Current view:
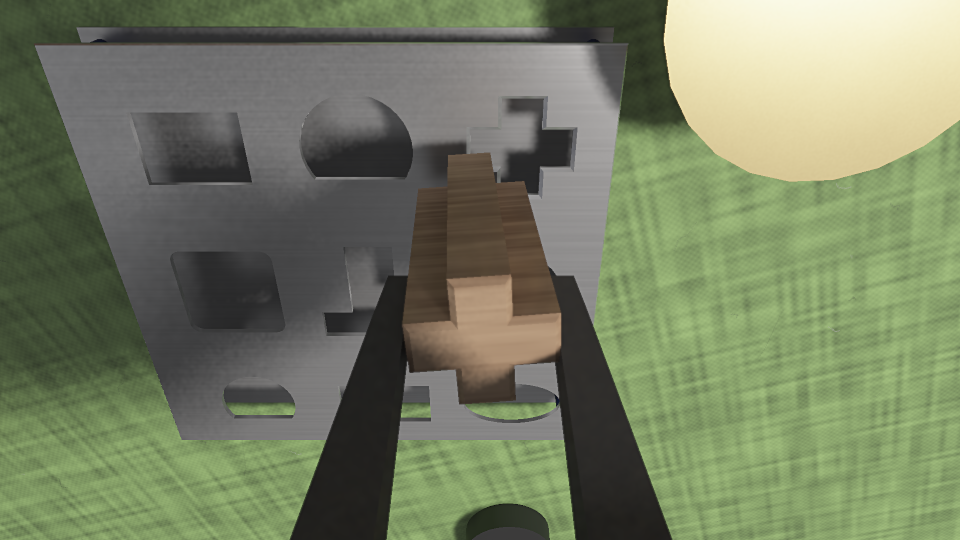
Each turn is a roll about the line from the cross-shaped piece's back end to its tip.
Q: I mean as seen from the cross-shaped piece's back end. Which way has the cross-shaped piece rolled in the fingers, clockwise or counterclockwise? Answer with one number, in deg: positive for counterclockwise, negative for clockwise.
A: 3.3

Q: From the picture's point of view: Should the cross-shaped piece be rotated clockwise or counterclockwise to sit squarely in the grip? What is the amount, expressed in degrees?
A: 3.3° clockwise

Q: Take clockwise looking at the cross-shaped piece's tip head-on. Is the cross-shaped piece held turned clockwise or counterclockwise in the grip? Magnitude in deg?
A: 3.3° clockwise
